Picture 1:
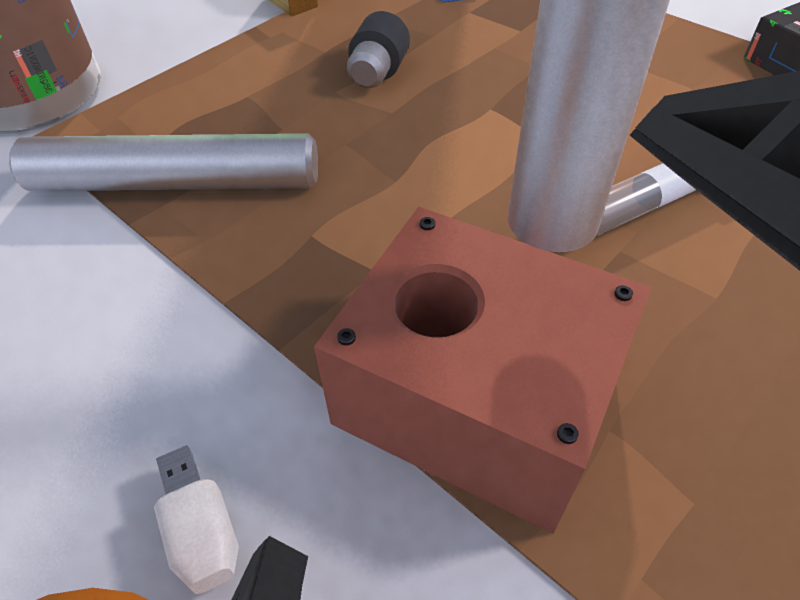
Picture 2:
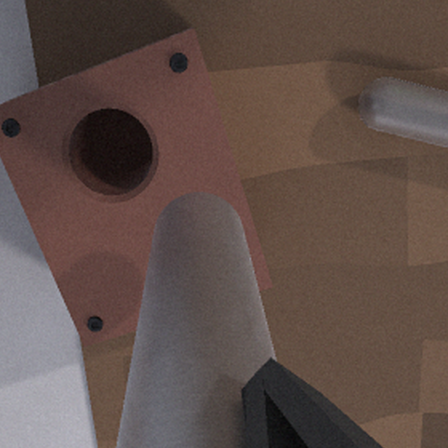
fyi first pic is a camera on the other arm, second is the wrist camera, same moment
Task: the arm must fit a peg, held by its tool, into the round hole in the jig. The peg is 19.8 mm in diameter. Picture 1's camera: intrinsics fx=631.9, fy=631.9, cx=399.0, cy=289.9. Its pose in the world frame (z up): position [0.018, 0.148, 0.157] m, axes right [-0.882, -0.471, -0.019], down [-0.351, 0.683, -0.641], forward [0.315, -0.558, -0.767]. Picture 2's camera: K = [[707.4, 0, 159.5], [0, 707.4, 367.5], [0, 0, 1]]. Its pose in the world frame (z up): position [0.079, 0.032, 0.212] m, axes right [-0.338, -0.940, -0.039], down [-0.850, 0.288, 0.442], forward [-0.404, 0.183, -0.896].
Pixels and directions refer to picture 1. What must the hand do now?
Shift the peg 23.8 mm to the left and 8.7 mm toward the viewer. Then guide it straight in.
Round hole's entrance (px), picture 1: (436, 299)
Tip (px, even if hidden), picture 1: (551, 225)
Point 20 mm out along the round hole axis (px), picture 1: (438, 242)
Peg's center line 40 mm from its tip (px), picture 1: (589, 59)
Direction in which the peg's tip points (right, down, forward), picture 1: [0.02, 0.64, 0.77]
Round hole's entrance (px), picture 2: (110, 154)
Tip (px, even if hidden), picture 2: (198, 234)
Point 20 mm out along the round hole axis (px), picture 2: (100, 170)
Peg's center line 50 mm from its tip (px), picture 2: (201, 321)
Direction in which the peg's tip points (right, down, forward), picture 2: [0.04, -0.44, 0.90]
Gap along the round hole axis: 20.5 mm
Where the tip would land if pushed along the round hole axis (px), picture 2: (197, 212)
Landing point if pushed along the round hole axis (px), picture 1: (537, 285)

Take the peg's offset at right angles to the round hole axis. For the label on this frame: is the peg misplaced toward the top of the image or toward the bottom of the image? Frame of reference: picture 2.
Bottom

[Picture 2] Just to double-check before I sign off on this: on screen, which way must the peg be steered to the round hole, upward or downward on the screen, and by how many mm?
Upward, 13.8 mm
